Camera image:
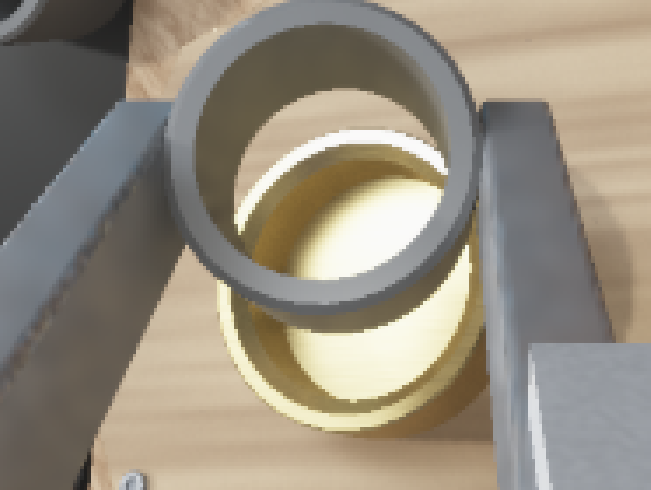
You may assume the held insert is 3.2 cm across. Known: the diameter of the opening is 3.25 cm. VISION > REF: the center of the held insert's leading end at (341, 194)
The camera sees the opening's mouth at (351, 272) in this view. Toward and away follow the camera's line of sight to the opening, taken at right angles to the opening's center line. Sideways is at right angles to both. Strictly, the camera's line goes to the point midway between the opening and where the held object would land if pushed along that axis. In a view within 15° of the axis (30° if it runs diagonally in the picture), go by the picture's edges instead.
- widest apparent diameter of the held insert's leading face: 273 px
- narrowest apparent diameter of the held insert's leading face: 264 px
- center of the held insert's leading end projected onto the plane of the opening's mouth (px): (409, 236)

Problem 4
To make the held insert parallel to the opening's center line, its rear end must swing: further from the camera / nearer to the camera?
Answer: further

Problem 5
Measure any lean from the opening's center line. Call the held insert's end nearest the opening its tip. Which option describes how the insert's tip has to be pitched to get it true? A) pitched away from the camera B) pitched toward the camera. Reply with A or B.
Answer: B
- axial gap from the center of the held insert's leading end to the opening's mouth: 25.5 mm

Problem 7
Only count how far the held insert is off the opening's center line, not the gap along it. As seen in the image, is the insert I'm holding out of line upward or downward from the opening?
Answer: upward
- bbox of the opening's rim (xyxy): [243, 155, 465, 397]

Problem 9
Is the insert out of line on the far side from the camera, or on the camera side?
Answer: On the camera side, 5.1 mm.

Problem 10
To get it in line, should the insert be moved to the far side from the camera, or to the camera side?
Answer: To the far side from the camera, 5.1 mm.
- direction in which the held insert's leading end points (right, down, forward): [0.00, 0.36, 0.93]
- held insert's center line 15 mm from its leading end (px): (332, 171)
